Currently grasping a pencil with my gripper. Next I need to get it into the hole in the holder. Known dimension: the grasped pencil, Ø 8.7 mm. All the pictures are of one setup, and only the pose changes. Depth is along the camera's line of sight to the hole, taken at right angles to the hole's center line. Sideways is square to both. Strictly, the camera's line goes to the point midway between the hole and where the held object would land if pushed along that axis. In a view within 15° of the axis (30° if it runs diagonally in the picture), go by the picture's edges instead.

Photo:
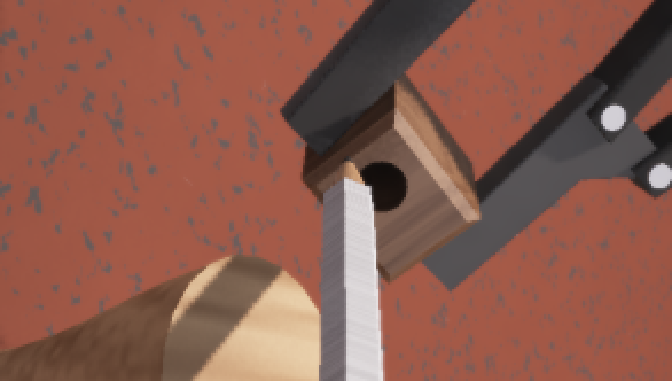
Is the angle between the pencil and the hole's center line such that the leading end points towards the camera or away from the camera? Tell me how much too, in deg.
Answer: 0°

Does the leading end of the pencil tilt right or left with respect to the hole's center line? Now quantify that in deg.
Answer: 2° left

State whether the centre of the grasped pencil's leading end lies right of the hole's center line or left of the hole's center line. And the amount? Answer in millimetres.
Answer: 6.1 mm left

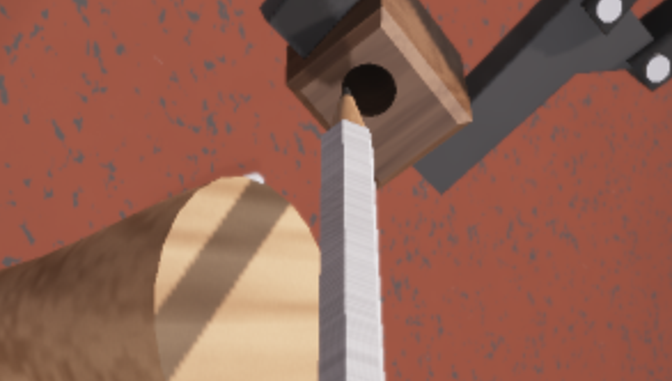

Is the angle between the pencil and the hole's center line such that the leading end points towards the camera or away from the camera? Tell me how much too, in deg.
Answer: 0°

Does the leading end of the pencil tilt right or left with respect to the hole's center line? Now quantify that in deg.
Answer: 0°

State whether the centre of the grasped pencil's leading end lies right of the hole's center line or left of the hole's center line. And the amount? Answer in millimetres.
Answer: 3.8 mm left

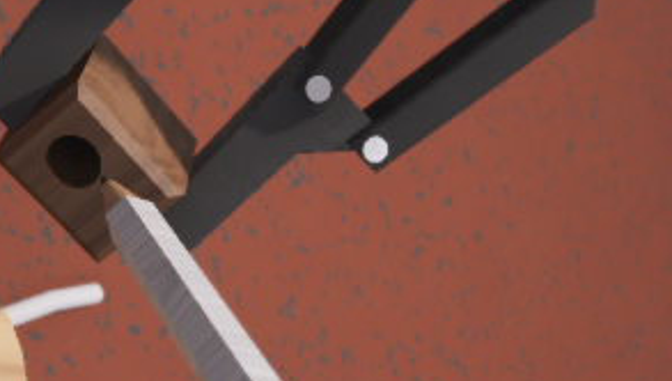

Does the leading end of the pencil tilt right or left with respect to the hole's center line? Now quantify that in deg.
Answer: 19° left

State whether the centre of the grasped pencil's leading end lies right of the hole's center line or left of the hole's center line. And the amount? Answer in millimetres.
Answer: 5.3 mm right

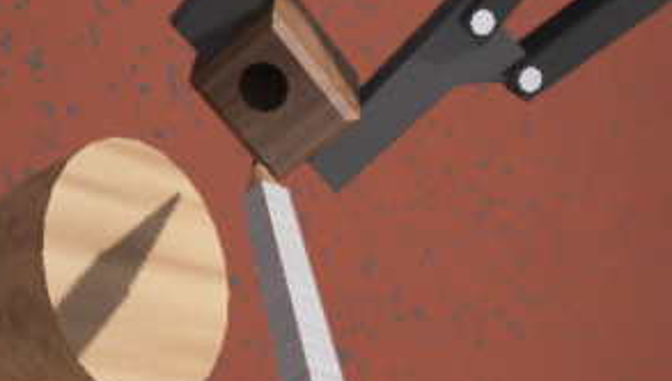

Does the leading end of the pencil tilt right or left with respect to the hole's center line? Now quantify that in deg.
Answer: 8° left

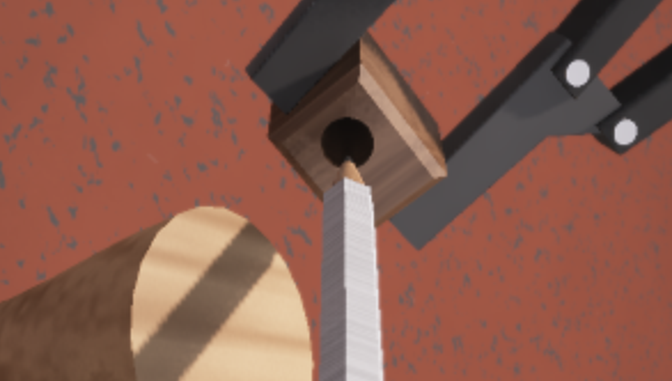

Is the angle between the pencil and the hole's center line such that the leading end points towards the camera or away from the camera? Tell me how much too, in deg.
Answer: 0°

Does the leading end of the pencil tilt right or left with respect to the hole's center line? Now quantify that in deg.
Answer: 0°

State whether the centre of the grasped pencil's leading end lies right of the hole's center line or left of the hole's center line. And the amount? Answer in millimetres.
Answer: 0.0 mm

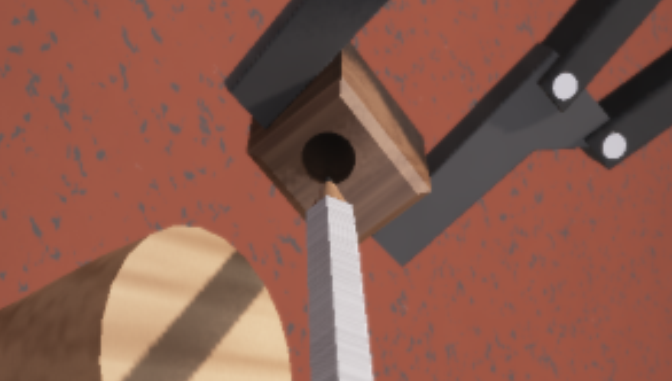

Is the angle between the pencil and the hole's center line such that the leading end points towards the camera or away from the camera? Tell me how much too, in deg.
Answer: 2° away

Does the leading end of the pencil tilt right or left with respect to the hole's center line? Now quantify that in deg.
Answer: 2° left

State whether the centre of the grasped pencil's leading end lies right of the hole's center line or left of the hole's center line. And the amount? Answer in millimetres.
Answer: 0.0 mm

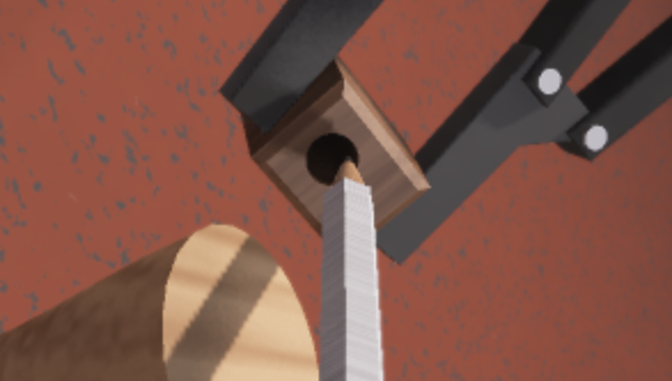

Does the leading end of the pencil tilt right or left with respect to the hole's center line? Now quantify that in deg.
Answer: 8° right

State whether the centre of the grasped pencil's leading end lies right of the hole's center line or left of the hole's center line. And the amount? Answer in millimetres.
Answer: 2.6 mm right

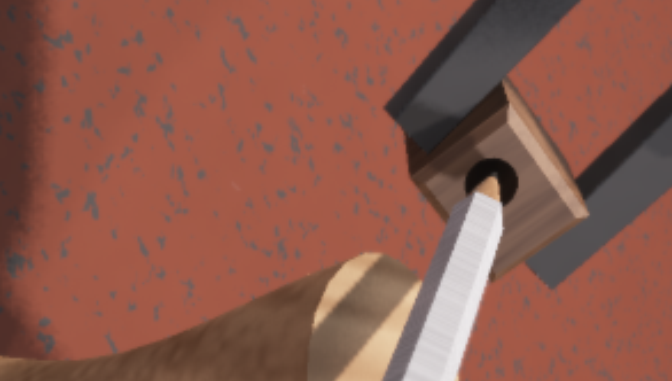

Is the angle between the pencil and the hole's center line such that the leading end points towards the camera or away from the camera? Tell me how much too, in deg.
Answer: 5° away

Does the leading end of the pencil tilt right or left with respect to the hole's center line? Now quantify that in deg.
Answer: 12° right

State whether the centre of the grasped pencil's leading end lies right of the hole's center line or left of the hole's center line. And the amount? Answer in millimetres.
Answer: 0.9 mm right
